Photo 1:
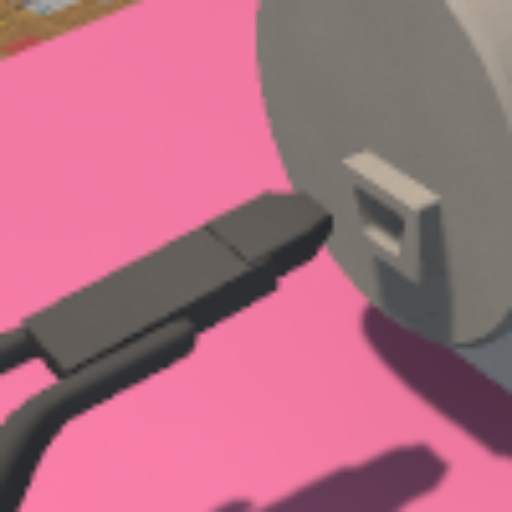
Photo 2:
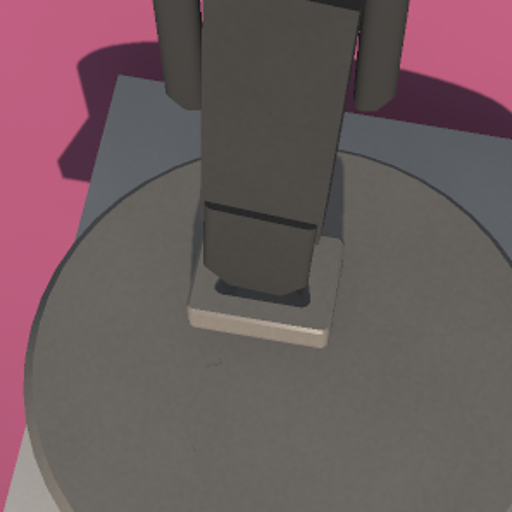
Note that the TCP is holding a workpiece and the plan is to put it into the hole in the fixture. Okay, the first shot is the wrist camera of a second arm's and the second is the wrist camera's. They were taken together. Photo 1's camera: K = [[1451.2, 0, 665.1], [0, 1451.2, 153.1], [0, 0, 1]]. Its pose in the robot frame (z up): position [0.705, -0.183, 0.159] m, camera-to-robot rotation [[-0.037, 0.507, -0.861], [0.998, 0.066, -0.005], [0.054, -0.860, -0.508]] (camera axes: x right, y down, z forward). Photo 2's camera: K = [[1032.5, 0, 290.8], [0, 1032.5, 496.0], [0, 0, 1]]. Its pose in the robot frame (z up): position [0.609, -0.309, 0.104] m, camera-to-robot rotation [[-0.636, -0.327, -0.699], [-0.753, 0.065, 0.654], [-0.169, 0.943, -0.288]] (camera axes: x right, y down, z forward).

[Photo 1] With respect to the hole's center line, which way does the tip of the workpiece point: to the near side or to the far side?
Near side

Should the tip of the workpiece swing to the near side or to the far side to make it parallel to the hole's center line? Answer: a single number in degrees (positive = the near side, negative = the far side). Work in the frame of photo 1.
-7

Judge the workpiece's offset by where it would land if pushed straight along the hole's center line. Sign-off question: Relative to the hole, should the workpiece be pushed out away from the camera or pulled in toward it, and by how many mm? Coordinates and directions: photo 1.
Out away from the camera, 3 mm

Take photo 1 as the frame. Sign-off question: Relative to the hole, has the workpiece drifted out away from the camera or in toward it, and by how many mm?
In toward the camera, 3 mm

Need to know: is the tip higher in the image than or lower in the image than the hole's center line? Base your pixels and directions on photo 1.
Higher

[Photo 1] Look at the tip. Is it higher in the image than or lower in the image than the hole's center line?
Higher

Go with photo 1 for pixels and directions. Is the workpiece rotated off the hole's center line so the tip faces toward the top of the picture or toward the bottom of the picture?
Up

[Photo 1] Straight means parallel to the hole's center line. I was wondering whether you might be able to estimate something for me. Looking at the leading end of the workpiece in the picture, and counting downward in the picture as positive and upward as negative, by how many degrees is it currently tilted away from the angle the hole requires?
-5°
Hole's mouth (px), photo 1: (379, 222)
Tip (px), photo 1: (319, 213)
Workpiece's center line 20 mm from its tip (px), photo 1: (189, 284)
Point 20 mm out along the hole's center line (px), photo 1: (258, 276)
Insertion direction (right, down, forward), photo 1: [0.69, -0.33, 0.64]
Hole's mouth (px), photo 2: (266, 273)
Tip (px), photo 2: (258, 275)
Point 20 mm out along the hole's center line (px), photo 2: (267, 179)
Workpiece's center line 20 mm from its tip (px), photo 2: (271, 148)
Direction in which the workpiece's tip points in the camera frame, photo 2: [-0.09, 0.41, 0.91]
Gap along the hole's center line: 10 mm
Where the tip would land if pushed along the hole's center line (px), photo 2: (258, 314)
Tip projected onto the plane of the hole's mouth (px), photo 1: (377, 189)
